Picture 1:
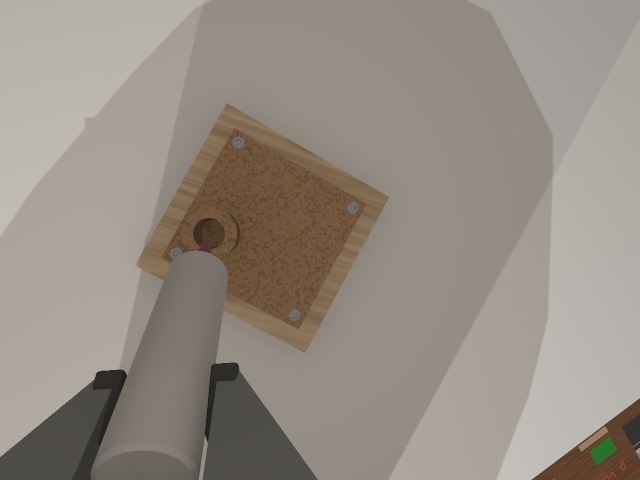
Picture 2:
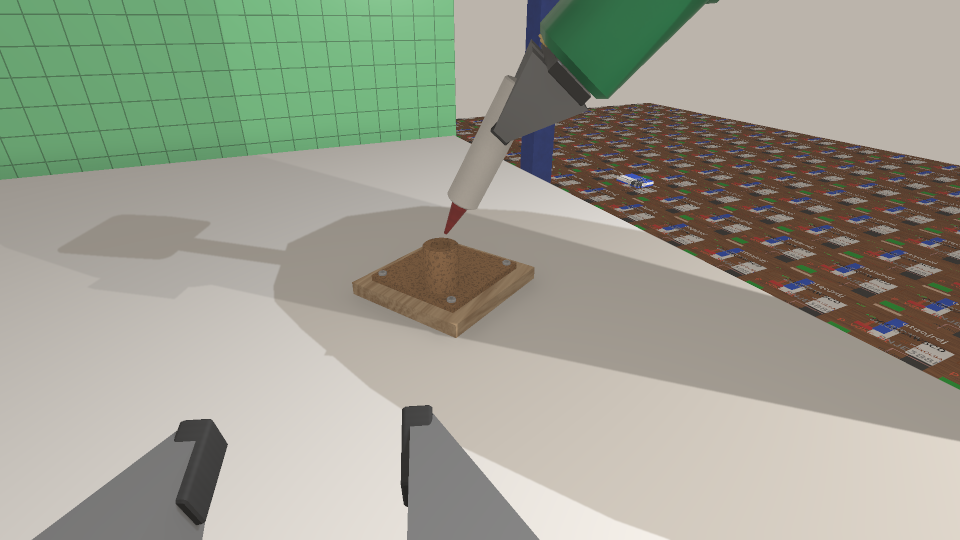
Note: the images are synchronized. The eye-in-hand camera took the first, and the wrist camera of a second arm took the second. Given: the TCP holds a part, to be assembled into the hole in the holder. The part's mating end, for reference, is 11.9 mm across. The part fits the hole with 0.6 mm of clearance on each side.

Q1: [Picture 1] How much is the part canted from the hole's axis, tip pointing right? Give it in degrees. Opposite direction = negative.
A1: 1
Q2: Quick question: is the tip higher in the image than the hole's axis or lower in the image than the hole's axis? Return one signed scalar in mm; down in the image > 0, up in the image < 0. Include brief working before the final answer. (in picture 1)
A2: Tip at (207, 242), hole at (209, 233)
Gap along the axis ≈ 8.0 mm
Pushed straight in, it lands at (209, 241)
Its miss has a component of 8.3 px down in the image
Scale that way ≈ 2.37 px/mm
Offset = 8.3 / 2.37 = 3.5 mm
=> 3.5
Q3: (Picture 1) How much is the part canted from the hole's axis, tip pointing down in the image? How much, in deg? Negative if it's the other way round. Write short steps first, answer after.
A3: Tip at (207, 242)
50 mm back along its center line: (186, 319)
If it were straight, that would be at (185, 246)
The difference has a component of 75.3 px down in the image
At about 3.38 px/mm, that's 75.3 / 3.38 = 22.3 mm
Its tail end leans asin(22.3 / 50) = 26° that way, so its tip points up in the image
=> -26
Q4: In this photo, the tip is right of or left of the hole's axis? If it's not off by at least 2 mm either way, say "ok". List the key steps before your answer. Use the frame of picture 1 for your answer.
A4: Tip at (207, 242), hole at (209, 233)
Gap along the axis ≈ 8.0 mm
Pushed straight in, it lands at (209, 241)
Its miss has a component of 0.3 px right
Scale that way ≈ 2.43 px/mm
Offset = 0.3 / 2.43 = 0.1 mm
=> ok
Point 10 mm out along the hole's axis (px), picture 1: (206, 233)
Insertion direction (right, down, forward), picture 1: [-0.13, -0.02, 0.99]
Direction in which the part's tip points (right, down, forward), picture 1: [-0.11, -0.46, 0.88]
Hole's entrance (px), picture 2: (440, 244)
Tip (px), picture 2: (445, 233)
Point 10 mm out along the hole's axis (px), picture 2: (440, 230)
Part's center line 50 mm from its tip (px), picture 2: (480, 165)
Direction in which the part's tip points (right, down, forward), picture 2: [-0.44, 0.76, 0.47]
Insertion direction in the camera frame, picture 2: [0.00, 0.89, 0.46]
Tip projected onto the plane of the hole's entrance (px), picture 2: (445, 244)
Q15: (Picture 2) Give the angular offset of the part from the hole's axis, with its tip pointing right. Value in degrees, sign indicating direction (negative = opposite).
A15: -26
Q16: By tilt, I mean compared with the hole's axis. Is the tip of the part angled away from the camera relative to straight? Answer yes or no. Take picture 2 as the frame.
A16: yes
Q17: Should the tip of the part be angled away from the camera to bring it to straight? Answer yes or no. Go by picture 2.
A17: no
